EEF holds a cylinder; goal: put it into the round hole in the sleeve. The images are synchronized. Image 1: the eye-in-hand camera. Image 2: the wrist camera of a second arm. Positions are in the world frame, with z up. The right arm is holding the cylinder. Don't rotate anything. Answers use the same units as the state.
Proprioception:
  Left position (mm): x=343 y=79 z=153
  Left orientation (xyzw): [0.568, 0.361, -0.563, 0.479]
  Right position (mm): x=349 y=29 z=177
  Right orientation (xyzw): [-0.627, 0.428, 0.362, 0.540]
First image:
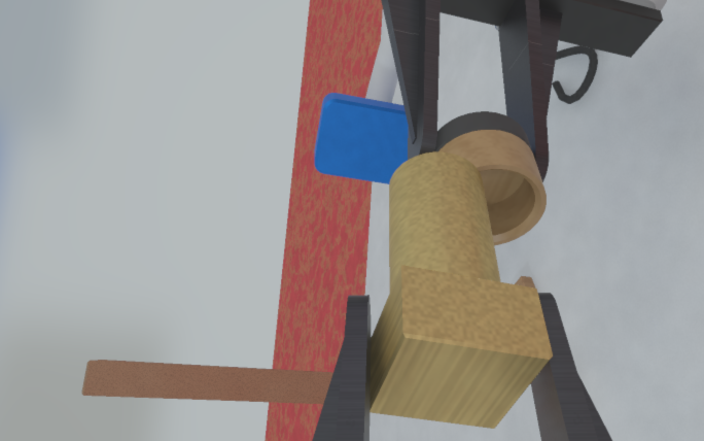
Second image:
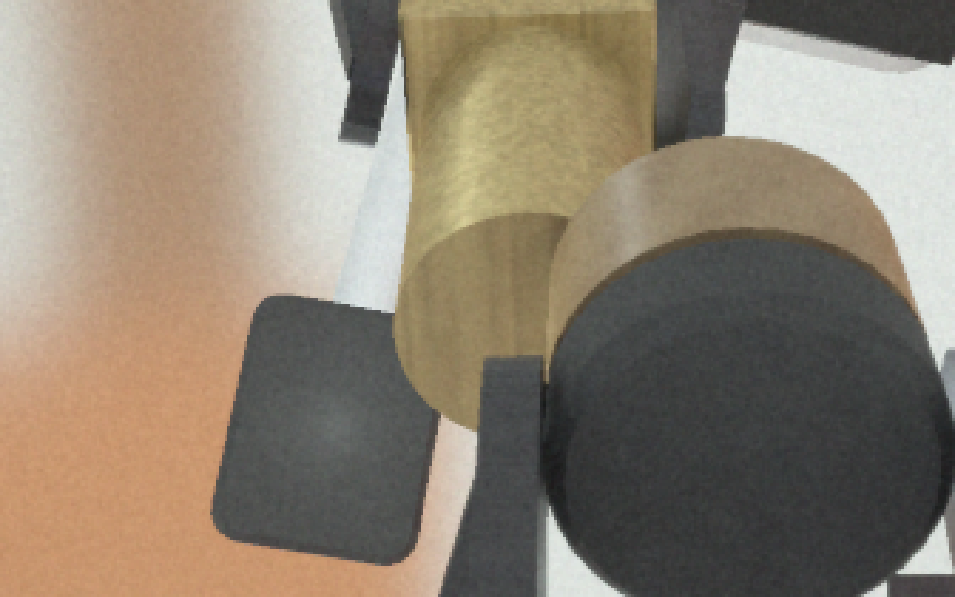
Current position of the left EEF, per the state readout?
x=343 y=79 z=153
